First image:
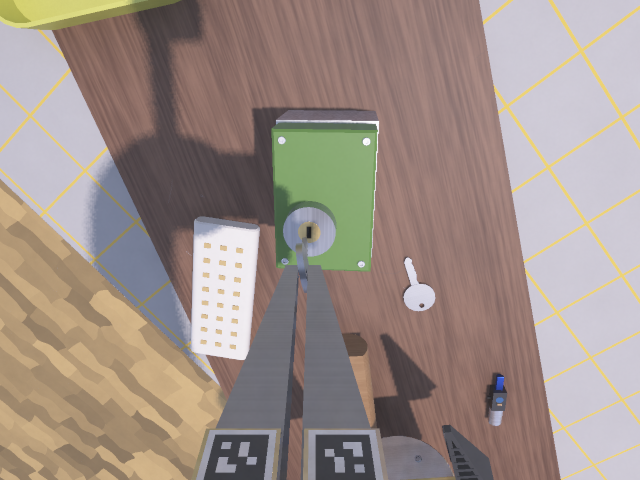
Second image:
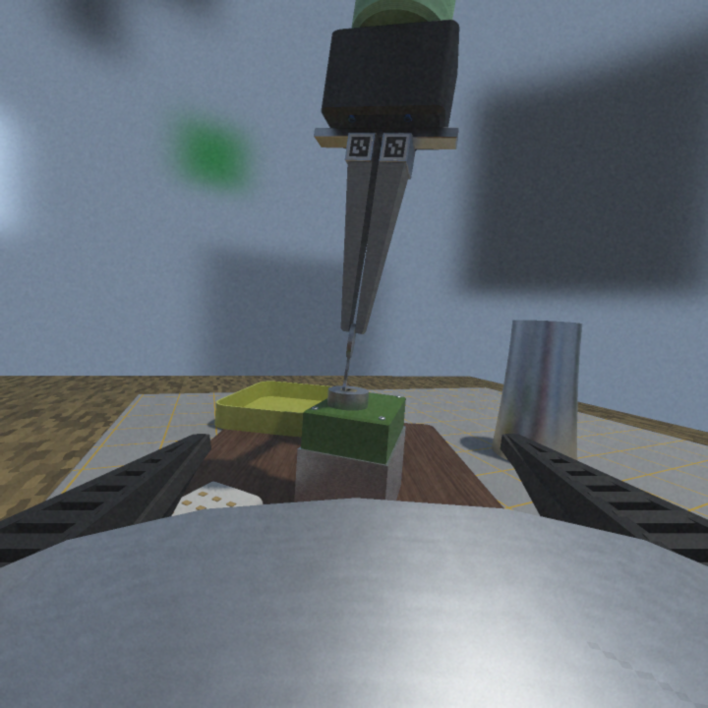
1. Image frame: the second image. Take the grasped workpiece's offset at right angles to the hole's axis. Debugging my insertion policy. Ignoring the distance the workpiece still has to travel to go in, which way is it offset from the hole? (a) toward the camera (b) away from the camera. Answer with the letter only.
a

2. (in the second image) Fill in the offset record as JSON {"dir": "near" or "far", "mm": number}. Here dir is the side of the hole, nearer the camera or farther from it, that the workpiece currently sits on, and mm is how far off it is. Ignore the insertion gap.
{"dir": "near", "mm": 3.8}

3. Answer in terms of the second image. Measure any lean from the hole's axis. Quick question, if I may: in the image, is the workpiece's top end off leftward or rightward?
It is off 5° rightward.

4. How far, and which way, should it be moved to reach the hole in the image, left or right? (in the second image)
3.3 mm right

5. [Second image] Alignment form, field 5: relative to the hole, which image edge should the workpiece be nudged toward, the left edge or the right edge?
Right edge
